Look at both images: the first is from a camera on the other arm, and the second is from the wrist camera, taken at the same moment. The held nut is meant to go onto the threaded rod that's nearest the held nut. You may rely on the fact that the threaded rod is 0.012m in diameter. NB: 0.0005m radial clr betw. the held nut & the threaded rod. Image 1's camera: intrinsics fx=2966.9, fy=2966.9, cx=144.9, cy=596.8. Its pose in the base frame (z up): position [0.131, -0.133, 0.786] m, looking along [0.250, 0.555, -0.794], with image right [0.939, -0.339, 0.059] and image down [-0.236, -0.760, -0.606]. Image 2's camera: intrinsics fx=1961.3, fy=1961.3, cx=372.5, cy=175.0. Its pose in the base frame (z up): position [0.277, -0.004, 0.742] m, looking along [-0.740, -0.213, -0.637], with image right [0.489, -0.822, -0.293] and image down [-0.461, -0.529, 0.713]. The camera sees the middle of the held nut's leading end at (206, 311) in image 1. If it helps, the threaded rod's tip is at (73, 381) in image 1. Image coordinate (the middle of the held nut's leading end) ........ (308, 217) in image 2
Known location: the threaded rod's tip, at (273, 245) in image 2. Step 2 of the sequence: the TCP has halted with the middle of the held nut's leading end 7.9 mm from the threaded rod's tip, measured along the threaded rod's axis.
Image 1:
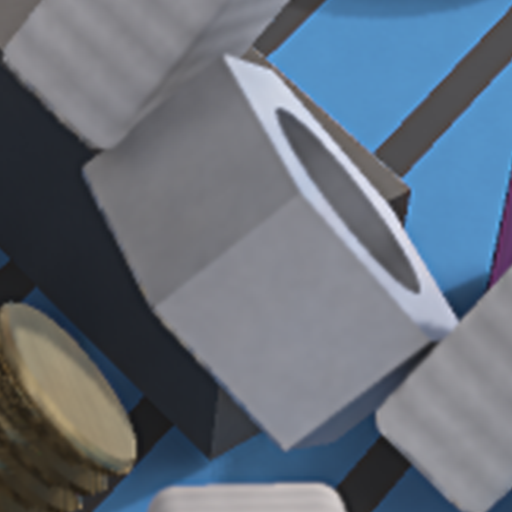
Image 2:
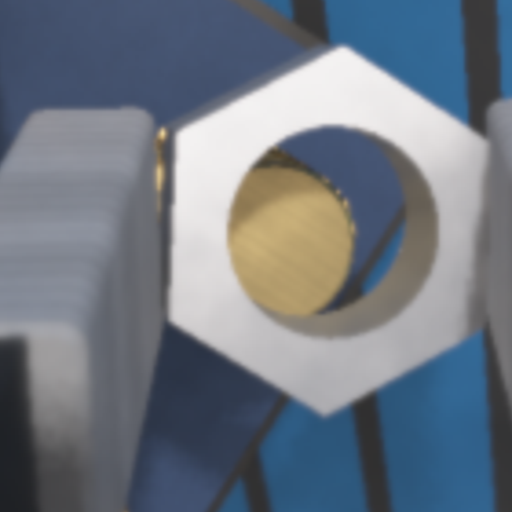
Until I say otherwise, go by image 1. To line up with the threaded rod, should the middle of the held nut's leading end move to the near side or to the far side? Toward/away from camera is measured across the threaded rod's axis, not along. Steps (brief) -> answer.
Leading end at (206, 311), threaded rod at (73, 381)
Gap along the axis ≈ 7.9 mm
Pushed straight on, it lands at (101, 394)
Its miss has a component of 14.0 px to the far side
Scale that way ≈ 5.1 px/mm
Offset = 14.0 / 5.1 = 2.7 mm
Final answer: Near side
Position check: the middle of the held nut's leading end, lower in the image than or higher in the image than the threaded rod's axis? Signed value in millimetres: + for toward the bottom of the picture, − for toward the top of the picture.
1.6
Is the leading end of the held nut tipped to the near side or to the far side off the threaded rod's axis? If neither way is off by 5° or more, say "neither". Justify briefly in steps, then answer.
Leading end at (206, 311)
10 mm back along its center line: (346, 202)
If it were straight, that would be at (345, 203)
The difference has a component of 1.1 px to the far side
At about 3.4 px/mm, that's 1.1 / 3.4 = 0.3 mm
Its back end leans asin(0.3 / 10) = 2° that way, so its leading end points to the near side
Final answer: neither
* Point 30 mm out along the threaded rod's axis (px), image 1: (498, 46)
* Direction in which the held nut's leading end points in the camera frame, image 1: [-0.77, 0.58, 0.28]
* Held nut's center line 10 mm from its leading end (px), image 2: (333, 231)
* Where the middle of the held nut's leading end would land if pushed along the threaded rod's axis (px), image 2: (290, 203)
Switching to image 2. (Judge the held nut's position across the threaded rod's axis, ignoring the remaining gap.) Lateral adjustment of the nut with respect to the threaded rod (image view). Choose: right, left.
Left
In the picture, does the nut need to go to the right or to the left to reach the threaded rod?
It needs to go to the left.
